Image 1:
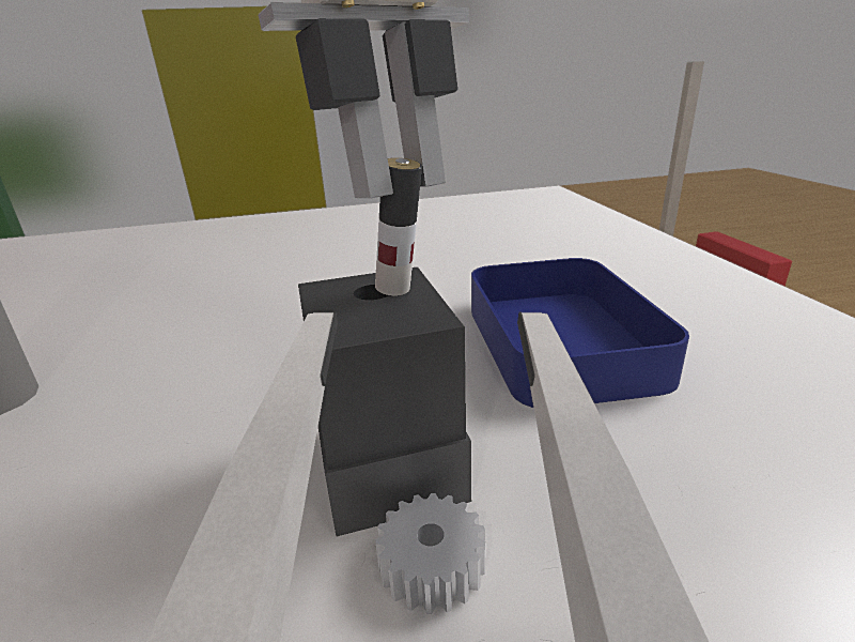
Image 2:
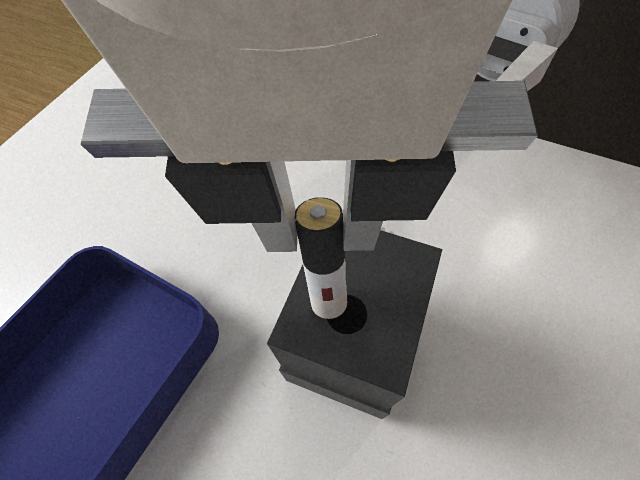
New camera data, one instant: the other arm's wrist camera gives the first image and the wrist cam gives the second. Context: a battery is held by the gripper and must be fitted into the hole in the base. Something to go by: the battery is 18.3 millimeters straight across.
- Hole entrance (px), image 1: (373, 291)
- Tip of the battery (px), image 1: (392, 287)
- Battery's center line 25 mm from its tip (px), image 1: (395, 243)
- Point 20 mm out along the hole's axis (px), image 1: (369, 255)
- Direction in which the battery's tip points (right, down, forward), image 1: [-0.11, 0.83, 0.55]
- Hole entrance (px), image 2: (346, 313)
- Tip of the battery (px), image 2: (329, 302)
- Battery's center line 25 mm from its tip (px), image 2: (325, 274)
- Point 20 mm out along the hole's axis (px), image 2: (348, 300)
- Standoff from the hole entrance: 1.7 mm
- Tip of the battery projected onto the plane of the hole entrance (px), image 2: (329, 304)
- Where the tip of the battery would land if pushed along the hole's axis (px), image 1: (392, 290)

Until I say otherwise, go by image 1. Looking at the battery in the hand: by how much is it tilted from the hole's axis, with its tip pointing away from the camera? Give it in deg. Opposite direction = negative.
8

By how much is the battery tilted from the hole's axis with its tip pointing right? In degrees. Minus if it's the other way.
-8

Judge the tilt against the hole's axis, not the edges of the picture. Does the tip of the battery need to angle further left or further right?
Further right

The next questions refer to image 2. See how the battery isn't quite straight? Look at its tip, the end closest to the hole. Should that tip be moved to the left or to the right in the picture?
Left

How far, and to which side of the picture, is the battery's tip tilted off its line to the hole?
3° to the right

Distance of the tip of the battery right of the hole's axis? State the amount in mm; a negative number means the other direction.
-9.0

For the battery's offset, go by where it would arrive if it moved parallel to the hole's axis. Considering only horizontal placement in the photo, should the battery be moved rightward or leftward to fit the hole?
It should be moved rightward.
